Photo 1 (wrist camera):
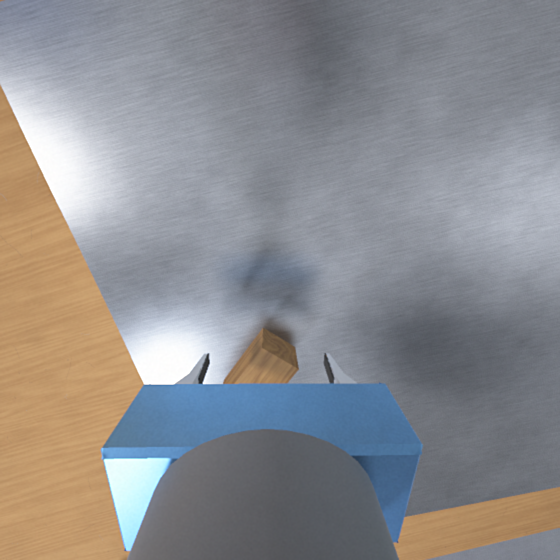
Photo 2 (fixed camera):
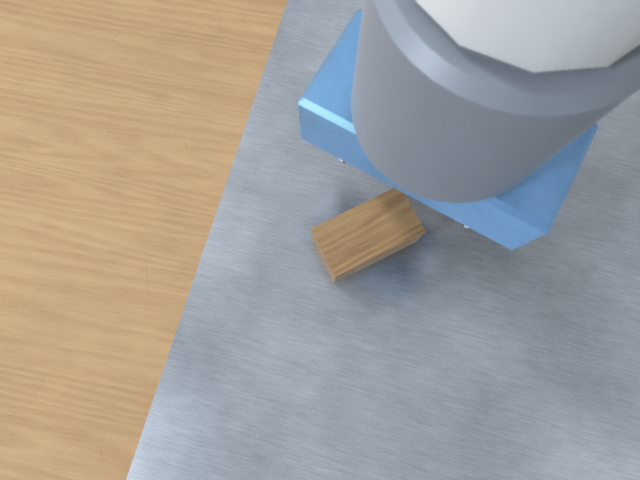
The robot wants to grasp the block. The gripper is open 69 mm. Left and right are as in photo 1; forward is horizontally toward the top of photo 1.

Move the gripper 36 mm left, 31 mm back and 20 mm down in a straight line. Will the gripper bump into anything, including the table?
Yes
